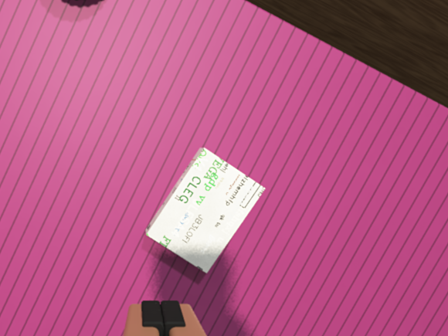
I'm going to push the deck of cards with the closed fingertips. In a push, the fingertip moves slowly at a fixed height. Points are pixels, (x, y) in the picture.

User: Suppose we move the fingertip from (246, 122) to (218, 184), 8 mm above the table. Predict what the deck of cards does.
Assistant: It slides along with almost no turn.
